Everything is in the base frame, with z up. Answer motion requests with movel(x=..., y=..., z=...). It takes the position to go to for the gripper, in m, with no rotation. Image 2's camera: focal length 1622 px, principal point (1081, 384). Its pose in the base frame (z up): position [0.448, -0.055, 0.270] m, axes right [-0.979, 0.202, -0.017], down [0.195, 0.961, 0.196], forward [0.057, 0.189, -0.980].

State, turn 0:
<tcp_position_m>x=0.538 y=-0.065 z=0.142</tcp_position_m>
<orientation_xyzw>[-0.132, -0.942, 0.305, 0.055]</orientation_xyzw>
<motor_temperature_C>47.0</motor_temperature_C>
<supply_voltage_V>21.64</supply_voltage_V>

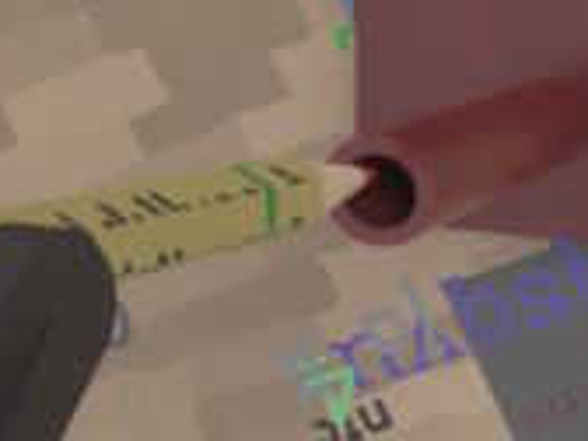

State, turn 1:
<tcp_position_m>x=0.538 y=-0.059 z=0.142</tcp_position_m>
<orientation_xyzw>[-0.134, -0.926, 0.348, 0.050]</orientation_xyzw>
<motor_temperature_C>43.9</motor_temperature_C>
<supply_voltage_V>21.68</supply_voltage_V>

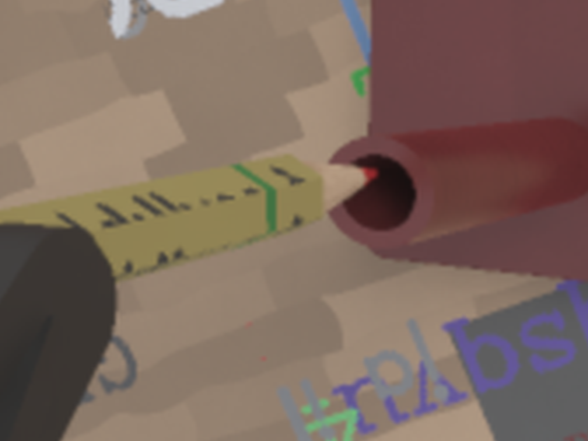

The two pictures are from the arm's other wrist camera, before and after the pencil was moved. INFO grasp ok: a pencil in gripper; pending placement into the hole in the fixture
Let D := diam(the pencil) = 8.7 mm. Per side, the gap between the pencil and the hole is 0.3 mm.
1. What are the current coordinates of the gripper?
x=0.538 y=-0.059 z=0.142
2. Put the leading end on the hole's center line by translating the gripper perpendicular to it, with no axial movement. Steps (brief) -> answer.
Now at x=0.538 y=-0.059 z=0.142
Move by x=0.001 y=0.002 z=0.000
x: 0.538 + 0.001 = 0.539
y: -0.059 + 0.002 = -0.057
z: 0.142 + 0.000 = 0.142
=> movel(x=0.539, y=-0.057, z=0.142)
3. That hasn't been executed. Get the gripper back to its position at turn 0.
movel(x=0.538, y=-0.065, z=0.142)
